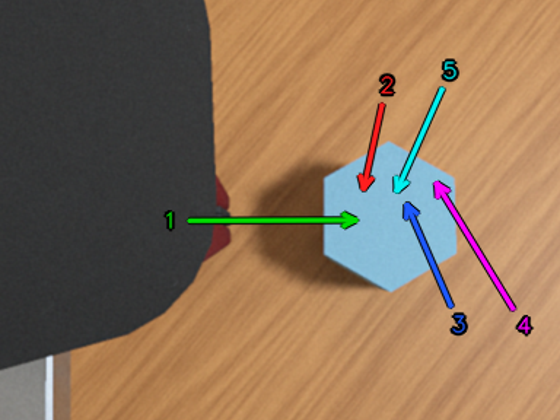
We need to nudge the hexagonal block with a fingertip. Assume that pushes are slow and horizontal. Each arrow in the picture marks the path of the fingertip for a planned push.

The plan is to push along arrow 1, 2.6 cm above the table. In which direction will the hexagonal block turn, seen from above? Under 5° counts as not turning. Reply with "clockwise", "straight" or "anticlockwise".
straight

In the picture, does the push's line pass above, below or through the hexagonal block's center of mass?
Through it

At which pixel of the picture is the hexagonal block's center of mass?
(384, 222)
